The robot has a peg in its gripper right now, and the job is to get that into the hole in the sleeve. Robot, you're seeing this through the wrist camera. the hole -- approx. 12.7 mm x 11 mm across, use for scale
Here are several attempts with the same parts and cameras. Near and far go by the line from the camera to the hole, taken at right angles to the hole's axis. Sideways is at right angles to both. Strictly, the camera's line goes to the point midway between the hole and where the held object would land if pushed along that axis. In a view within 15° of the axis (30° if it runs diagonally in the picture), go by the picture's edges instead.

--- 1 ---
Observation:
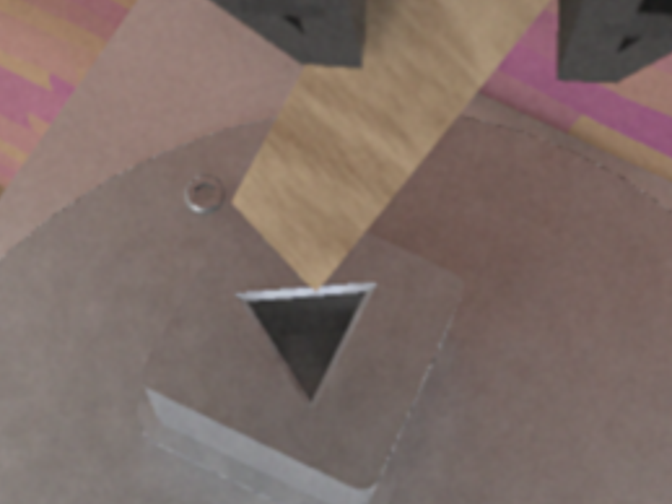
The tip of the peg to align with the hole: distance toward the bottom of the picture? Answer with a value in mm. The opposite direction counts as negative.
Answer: 3
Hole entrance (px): (308, 328)
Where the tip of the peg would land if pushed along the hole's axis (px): (296, 303)

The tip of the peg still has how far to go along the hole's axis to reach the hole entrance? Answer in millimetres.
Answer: Unclear from nearly end-on: roughly 21 to 36 mm. A side view would help.

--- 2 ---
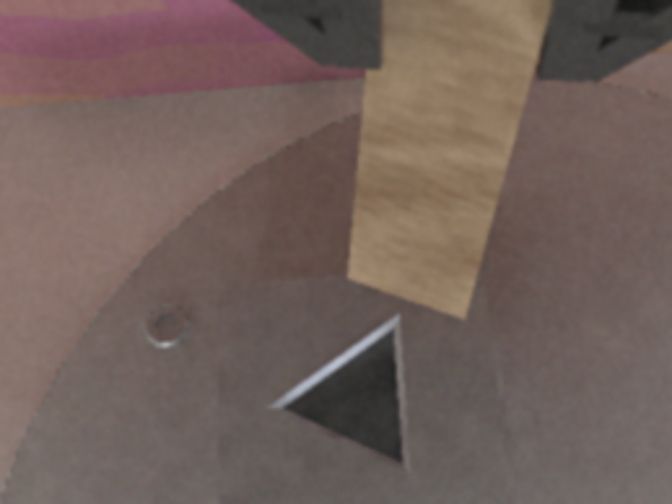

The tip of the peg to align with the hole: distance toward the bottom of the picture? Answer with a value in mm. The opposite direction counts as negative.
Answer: 8
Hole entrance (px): (359, 397)
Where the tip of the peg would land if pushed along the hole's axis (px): (418, 309)

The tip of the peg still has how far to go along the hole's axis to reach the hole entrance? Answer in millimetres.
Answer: Unclear from nearly end-on: roughly 10 to 24 mm. A side view would help.

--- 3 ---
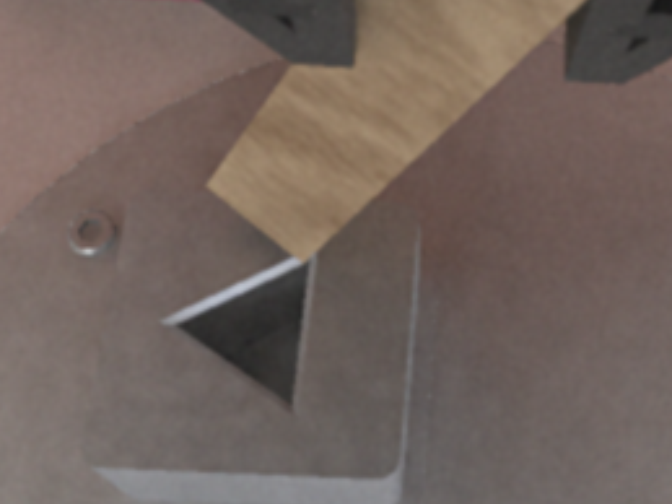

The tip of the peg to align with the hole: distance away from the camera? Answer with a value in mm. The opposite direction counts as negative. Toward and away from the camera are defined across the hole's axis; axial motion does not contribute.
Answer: -9
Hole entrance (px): (258, 327)
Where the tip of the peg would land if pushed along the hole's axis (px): (278, 210)
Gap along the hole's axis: 3 mm

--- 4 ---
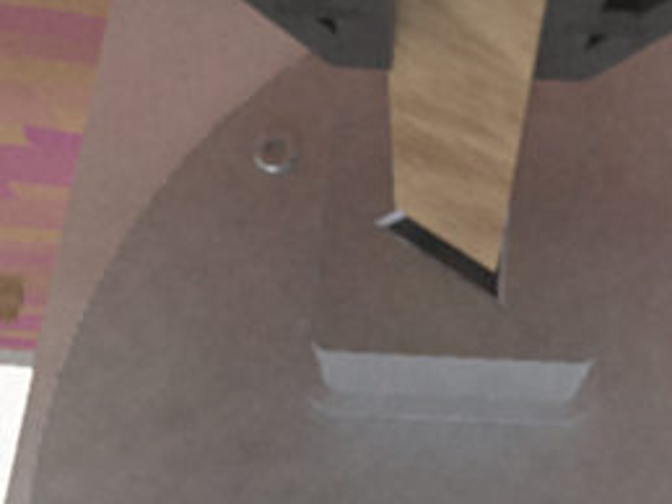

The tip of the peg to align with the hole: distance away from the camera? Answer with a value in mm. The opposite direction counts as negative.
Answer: 0
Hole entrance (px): (462, 228)
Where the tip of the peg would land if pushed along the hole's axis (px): (462, 228)
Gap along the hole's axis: 4 mm

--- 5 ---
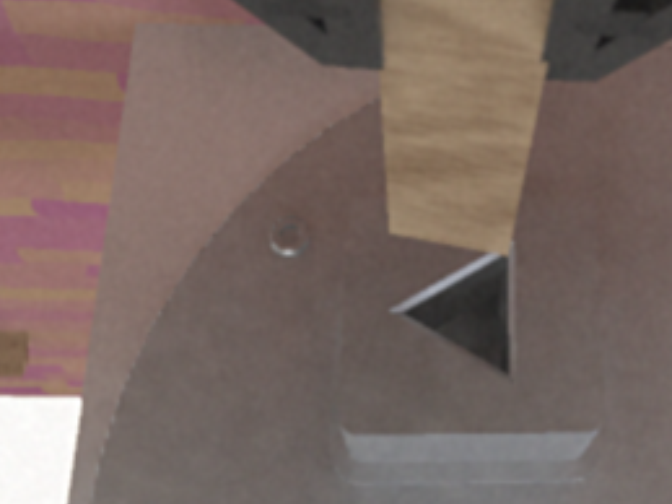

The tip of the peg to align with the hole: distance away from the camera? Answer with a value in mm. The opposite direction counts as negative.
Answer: -4
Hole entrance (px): (473, 310)
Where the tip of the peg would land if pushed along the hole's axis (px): (451, 268)

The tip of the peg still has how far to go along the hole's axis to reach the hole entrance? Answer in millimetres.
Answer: Unclear from nearly end-on: roughly 14 to 29 mm. A side view would help.
